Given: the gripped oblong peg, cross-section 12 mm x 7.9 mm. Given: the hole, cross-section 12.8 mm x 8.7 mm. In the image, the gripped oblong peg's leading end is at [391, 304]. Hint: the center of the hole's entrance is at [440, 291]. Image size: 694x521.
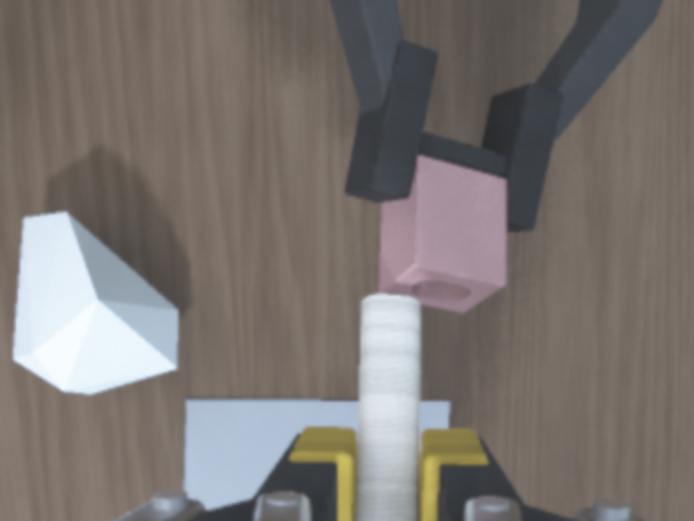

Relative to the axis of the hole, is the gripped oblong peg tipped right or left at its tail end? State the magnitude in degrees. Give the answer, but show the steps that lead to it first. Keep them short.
Tip at [391, 304]
30 mm back along its center line: [388, 445]
If it were straight, that would be at [386, 448]
The difference has a component of 2.3 px right
At about 5.15 px/mm, that's 2.3 / 5.15 = 0.4 mm
Its tail end leans asin(0.4 / 30) = 1° that way, so its tip points left
Answer: 1° right

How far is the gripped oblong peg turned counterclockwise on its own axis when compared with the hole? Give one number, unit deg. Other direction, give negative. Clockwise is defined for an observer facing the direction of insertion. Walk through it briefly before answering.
Across its tip, its midline runs from [362, 302] to [419, 306]
Matched to the hole, that would run from [364, 298] to [417, 310]
So it's rolled about 16° counterclockwise
Answer: 16

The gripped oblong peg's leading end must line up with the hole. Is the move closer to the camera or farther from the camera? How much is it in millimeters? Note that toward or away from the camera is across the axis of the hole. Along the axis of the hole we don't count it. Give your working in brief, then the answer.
Tip at [391, 304], hole at [440, 291]
Gap along the axis ≈ 4.4 mm
Pushed straight in, it lands at [391, 284]
Its miss has a component of 6.6 px closer to the camera
Scale that way ≈ 2.02 px/mm
Offset = 6.6 / 2.02 = 3.3 mm
Answer: 3.3 mm farther

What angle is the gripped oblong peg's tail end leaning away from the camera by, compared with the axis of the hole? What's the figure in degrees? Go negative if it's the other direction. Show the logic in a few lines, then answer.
If it were straight, the gripped oblong peg would be seen about 67° from end-on
It's seen about 63° from end-on
Its tail end leans 67 - 63 = 4° closer to the camera, so its tip points farther from the camera
Answer: -4

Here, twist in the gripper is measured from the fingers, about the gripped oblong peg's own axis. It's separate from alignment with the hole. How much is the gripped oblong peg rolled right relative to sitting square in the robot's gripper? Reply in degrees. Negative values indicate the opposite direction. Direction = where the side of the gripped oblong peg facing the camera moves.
9

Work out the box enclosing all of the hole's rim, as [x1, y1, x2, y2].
[411, 280, 470, 301]

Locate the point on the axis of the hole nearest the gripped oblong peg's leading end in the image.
[440, 311]
